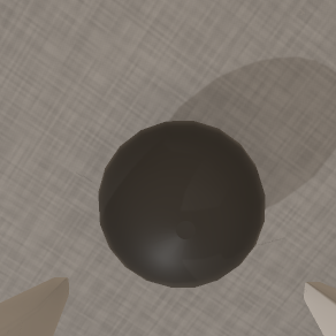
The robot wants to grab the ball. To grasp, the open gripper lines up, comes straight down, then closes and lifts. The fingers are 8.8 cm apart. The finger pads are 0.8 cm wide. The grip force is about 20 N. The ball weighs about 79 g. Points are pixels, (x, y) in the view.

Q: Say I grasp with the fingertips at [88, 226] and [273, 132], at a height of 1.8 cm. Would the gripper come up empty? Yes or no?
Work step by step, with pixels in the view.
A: Way in: clear.
The fingers overlap it by 4.5 cm from their tips.
Width at the pads: 6.2 cm
Once gripped, the pads press on it head-on.
Weight: about 79 g
Center of mass: [180, 202], 0.5 cm horizontally from the middle of where it's gripped
The pads can hold that.
Answer: No
